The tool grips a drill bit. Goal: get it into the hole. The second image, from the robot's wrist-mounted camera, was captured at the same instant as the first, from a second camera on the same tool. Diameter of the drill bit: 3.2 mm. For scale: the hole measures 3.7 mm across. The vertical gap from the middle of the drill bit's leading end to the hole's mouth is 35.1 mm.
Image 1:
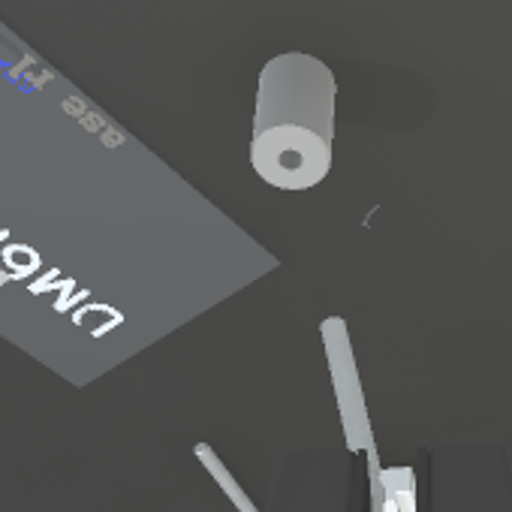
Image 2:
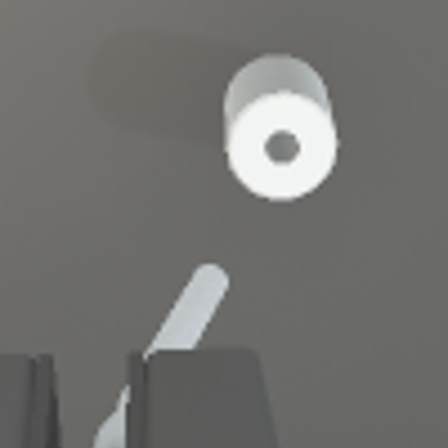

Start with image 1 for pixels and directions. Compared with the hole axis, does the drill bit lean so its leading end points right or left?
Left

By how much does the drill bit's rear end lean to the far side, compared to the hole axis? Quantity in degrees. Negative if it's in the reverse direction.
-3

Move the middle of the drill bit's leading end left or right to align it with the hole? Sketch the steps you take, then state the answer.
Leading end at (332,324), hole at (290,159)
Gap along the axis ≈ 35.1 mm
Pushed straight in, it lands at (342,146)
Its miss has a component of 51.1 px right
Scale that way ≈ 6.93 px/mm
Offset = 51.1 / 6.93 = 7.4 mm
So: Left
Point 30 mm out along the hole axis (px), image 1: (277,308)
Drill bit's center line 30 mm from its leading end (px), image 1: (375,505)
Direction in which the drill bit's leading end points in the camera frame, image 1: [-0.20, -0.79, 0.58]
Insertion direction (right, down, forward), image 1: [0.01, -0.82, 0.57]
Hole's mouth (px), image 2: (282,147)
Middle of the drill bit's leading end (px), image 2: (211,280)
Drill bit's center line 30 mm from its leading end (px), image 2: (132,414)
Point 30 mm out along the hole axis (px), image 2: (295,238)
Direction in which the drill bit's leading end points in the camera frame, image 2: [0.25, -0.44, 0.86]
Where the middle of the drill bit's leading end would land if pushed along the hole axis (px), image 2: (208,168)

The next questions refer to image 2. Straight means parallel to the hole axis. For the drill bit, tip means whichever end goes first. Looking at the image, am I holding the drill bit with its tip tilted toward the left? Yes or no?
No

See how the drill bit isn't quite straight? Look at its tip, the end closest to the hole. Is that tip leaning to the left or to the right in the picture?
Right
